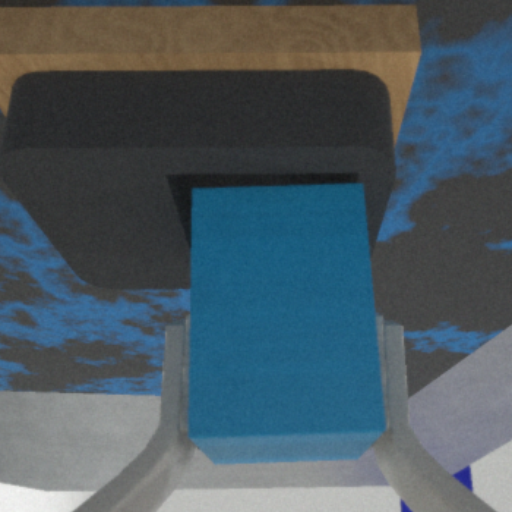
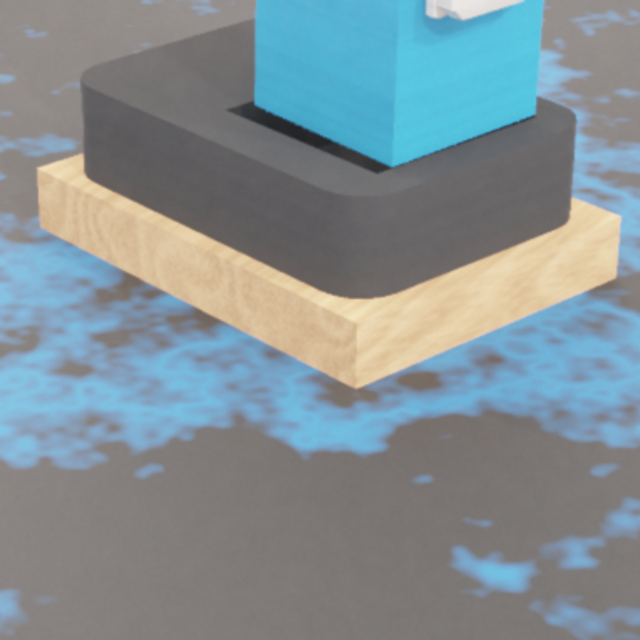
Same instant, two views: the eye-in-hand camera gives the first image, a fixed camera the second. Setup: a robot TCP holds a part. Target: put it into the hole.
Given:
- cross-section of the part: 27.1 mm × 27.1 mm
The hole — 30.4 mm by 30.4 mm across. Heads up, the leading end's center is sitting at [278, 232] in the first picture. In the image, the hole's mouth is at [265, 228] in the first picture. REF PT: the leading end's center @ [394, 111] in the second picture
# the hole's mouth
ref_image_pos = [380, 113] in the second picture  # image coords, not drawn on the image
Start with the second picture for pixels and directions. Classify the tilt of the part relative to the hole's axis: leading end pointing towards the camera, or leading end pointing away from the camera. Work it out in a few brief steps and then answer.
Leading end at [394, 111]
10 mm back along its center line: [397, 42]
If it were straight, that would be at [396, 42]
The difference has a component of 0.7 px towards the camera
At about 2.52 px/mm, that's 0.7 / 2.52 = 0.3 mm
Its back end leans asin(0.3 / 10) = 2° that way, so its leading end points away from the camera
Answer: away
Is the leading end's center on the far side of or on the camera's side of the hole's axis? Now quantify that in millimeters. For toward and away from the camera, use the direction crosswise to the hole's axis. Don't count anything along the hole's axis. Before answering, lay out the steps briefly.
The second picture: leading end at [394, 111], hole at [380, 113]
The first picture: leading end at [278, 232], hole at [265, 228]
Let g be the gap along the axis, d the offset away from the second picture's camera, and s the offset to the right in the second picture
s ≈ 1.9 mm
In the second picture it looks 0.3 mm out along the axis: 0.93 g + 0.36 d = 0.3
In the first picture it looks 2.4 mm across the axis (right is positive): -0.74 d + 0.68 s = 2.4
Solving: g = 0.9 mm, d = -1.5 mm
Answer: camera's side, 1.5 mm
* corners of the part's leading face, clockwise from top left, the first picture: [192, 187], [362, 182], [344, 266], [214, 270]
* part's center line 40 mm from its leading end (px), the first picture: [286, 449]
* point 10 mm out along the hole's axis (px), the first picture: [265, 277]
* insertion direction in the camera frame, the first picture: [-0.01, -0.95, 0.30]
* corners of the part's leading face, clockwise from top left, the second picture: [254, 106], [396, 59], [534, 116], [392, 169]
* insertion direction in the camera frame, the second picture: [0.01, 0.88, 0.48]
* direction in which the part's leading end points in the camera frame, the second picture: [0.00, 0.87, 0.50]
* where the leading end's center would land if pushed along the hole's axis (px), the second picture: [394, 117]
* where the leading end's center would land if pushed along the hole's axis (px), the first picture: [278, 227]
